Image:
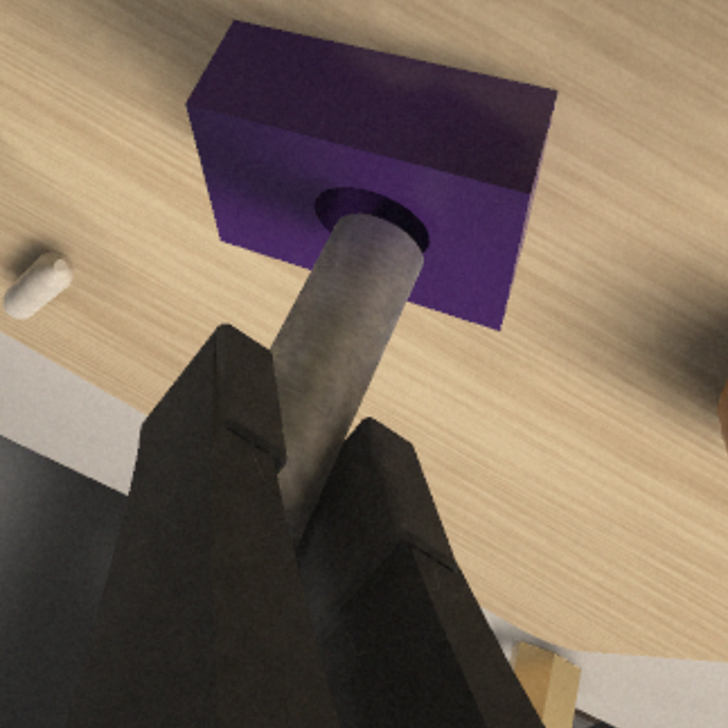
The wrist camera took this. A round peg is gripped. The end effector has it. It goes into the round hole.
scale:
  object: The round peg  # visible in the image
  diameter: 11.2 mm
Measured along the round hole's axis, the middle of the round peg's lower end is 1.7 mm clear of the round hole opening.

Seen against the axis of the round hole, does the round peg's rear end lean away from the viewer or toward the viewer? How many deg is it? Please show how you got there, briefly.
If it were straight, the round peg would be seen about 61° from end-on
It's seen about 58° from end-on
Its rear end leans 61 - 58 = 3° toward the viewer, so its leading end points away from the viewer
=> 3 degrees toward
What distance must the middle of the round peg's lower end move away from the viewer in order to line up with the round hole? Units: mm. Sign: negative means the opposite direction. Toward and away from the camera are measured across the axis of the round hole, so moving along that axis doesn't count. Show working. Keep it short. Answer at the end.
Leading end at (380, 241), round hole at (370, 224)
Gap along the axis ≈ 1.7 mm
Pushed straight in, it lands at (384, 230)
Its miss has a component of 0.6 px away from the viewer
Scale that way ≈ 4.1 px/mm
Offset = 0.6 / 4.1 = 0.1 mm
=> -0.1
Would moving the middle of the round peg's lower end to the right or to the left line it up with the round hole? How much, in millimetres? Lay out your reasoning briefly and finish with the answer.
Leading end at (380, 241), round hole at (370, 224)
Gap along the axis ≈ 1.7 mm
Pushed straight in, it lands at (384, 230)
Its miss has a component of 15.1 px to the right
Scale that way ≈ 8.4 px/mm
Offset = 15.1 / 8.4 = 1.8 mm
=> 1.8 mm left
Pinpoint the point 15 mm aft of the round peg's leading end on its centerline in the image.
(329, 344)
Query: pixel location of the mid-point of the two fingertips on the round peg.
(277, 436)
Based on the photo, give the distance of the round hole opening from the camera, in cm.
11.3 cm
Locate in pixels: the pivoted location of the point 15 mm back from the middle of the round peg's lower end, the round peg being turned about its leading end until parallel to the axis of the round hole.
(339, 351)
